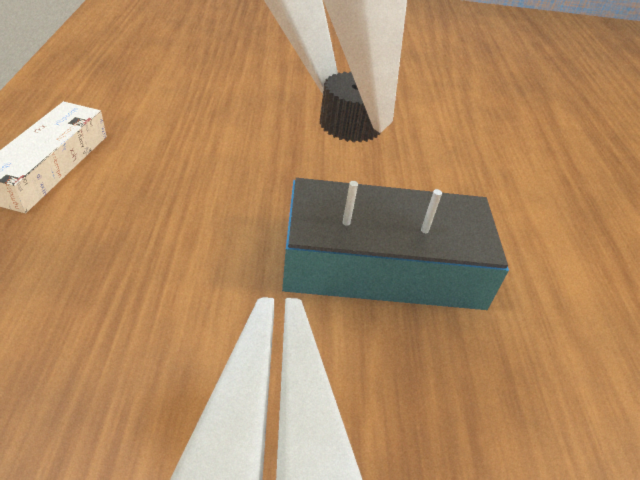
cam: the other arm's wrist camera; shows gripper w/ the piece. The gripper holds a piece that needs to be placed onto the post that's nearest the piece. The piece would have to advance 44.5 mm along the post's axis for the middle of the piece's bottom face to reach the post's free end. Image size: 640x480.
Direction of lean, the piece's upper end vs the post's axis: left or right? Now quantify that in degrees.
0 degrees
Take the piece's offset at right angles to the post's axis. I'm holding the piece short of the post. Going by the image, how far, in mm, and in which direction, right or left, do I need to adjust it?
7.6 mm, right
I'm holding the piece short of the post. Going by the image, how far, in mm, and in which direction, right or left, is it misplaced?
7.6 mm, left
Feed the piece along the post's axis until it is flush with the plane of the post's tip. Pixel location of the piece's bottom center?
(339, 190)
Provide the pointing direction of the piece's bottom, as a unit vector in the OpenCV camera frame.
[-0.11, 0.72, 0.69]
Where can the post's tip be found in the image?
(353, 183)
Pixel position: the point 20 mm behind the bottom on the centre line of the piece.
(356, 89)
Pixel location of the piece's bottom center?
(350, 124)
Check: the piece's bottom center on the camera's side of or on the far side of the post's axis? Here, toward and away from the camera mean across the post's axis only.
Camera's side
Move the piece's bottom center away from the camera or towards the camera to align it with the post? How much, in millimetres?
Away, 9.4 mm
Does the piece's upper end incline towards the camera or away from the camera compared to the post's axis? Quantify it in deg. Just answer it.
0 degrees
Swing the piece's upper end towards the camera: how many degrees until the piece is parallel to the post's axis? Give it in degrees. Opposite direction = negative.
0
